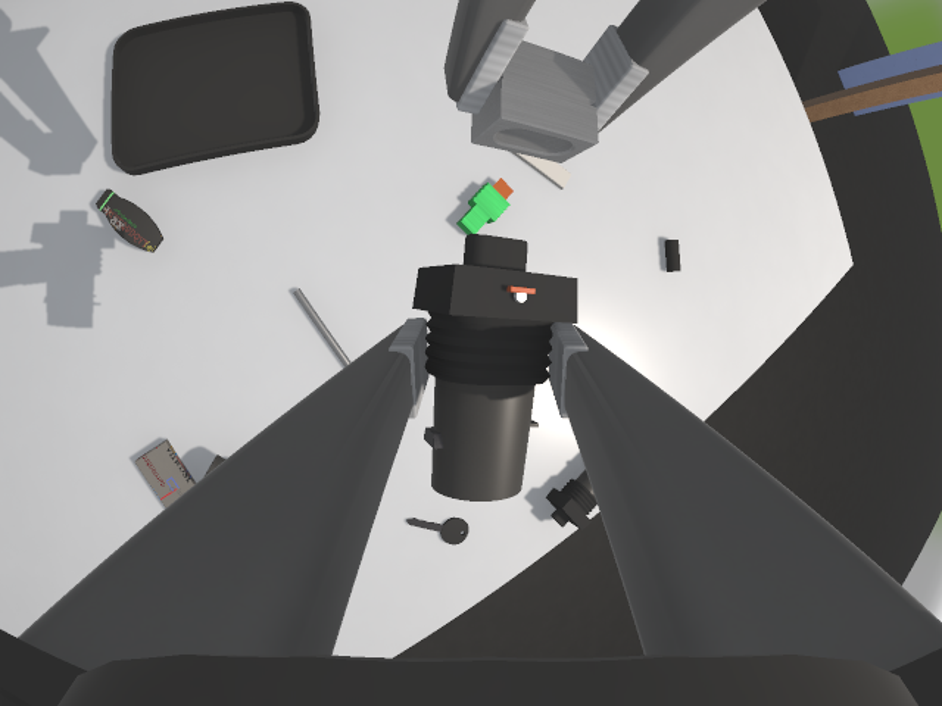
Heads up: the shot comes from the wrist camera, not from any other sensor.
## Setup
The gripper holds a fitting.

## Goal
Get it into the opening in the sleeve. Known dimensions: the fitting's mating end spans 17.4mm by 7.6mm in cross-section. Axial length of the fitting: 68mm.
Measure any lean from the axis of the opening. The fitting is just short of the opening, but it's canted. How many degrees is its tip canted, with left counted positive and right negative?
-4°
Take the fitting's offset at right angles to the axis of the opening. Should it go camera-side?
Yes.
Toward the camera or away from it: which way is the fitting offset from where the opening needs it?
Away
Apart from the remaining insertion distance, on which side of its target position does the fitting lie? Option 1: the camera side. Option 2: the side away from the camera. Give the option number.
2
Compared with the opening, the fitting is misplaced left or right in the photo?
Left
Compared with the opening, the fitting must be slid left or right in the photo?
Right
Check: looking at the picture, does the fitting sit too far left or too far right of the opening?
Too far left
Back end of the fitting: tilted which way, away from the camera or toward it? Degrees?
Away from the camera, 6°
